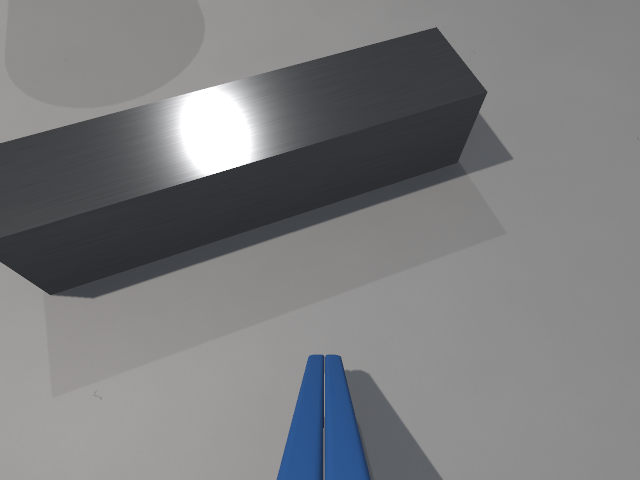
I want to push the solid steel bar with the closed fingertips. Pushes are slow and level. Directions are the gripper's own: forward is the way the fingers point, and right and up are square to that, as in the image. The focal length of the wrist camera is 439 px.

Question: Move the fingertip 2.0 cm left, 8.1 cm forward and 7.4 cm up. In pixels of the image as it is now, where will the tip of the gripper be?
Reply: [271, 60]

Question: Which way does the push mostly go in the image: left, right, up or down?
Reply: up

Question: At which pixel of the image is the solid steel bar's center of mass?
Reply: [249, 157]

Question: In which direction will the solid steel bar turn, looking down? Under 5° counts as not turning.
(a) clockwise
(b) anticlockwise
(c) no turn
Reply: b

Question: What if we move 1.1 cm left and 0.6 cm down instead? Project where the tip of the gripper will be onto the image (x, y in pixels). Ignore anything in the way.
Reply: [280, 388]
